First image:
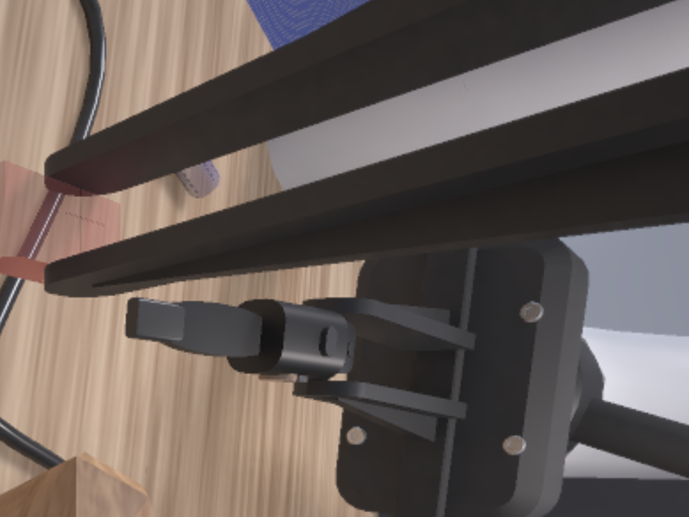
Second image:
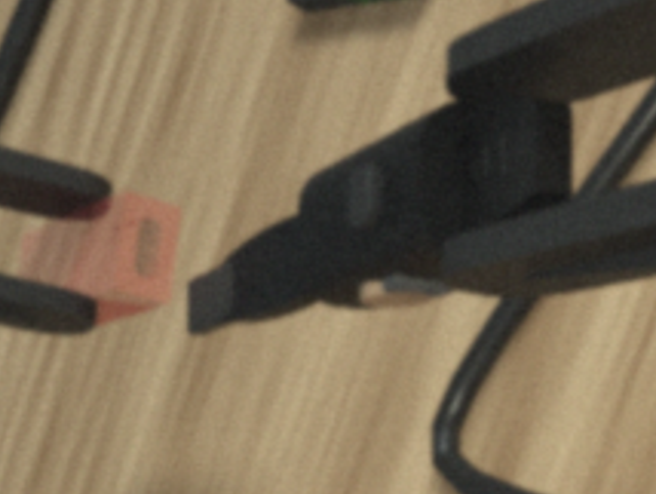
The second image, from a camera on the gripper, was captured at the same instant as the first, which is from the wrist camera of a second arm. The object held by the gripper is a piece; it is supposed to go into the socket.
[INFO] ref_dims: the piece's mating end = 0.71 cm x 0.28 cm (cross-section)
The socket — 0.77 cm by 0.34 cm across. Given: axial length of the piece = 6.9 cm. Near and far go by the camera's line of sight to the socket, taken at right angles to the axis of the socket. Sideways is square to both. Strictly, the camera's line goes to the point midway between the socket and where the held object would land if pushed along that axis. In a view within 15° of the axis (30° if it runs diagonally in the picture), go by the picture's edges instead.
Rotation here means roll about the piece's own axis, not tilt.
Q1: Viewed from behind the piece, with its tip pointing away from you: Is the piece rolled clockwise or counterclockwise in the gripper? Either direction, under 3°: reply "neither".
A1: neither
